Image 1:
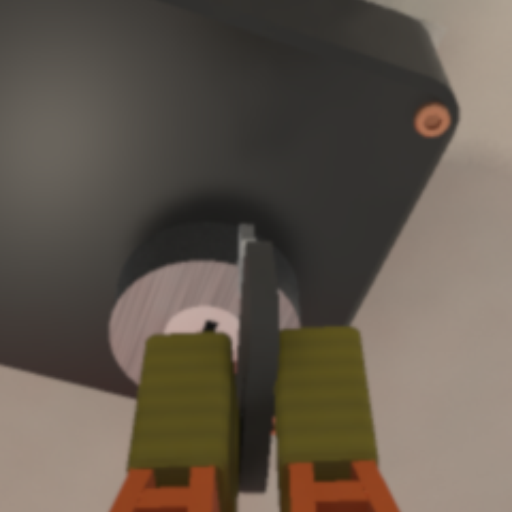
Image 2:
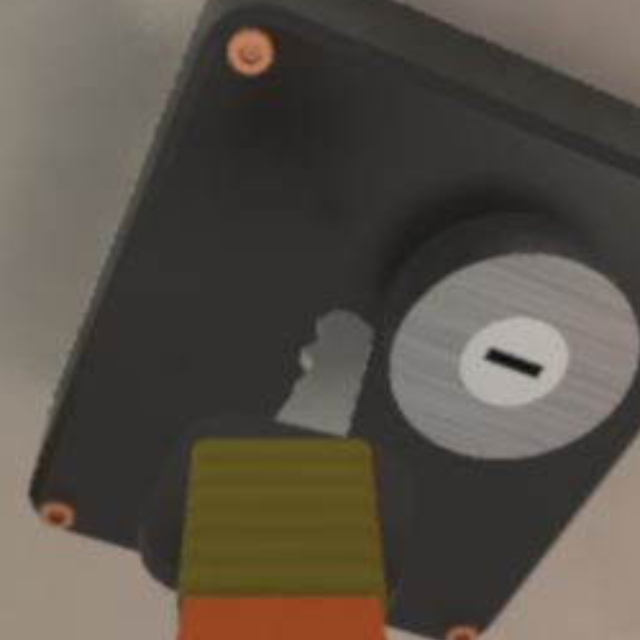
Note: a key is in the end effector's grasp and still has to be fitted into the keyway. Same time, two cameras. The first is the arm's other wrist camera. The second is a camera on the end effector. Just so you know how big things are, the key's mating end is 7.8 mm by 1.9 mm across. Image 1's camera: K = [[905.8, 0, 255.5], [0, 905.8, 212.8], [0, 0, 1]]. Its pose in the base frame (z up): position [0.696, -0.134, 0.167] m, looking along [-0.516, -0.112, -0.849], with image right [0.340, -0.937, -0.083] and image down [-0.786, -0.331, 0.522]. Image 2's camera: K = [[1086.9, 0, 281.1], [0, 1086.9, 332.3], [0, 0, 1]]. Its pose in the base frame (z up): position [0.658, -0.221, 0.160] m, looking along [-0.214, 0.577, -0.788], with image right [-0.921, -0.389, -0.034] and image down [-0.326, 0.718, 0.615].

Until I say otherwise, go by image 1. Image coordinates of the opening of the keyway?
[205, 338]
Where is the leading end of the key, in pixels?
[245, 233]
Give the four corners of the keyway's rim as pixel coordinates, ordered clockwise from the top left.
[206, 319], [219, 322], [203, 356], [191, 353]
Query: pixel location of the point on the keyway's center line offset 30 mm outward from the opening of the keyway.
[195, 482]
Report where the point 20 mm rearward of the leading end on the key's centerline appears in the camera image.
[249, 293]
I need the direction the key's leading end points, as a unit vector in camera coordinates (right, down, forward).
[-0.04, -0.36, 0.93]
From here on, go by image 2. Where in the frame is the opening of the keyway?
[513, 362]
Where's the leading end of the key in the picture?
[344, 318]
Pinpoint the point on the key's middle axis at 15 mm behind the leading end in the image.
[323, 384]
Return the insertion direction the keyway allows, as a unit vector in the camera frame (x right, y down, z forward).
[0.00, -0.55, 0.84]
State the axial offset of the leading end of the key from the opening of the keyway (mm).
2.1
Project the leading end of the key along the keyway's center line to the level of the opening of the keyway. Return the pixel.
[343, 309]
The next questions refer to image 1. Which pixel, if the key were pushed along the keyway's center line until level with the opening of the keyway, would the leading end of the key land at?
[245, 226]
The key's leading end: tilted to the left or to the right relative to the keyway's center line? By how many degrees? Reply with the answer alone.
1° left
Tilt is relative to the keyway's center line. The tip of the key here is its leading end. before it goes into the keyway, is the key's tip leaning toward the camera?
no
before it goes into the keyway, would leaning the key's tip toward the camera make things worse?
no
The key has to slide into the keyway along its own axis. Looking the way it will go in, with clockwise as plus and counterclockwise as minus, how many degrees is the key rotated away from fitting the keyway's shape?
-16°
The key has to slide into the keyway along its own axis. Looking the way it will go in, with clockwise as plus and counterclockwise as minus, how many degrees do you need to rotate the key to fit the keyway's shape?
+16°
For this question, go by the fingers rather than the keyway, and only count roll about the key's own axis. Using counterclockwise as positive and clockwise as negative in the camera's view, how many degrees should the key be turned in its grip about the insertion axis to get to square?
+7°
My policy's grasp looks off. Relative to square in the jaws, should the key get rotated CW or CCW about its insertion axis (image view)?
CCW
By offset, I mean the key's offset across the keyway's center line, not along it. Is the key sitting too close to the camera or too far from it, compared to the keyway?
Too close
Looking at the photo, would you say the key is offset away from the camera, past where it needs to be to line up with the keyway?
No
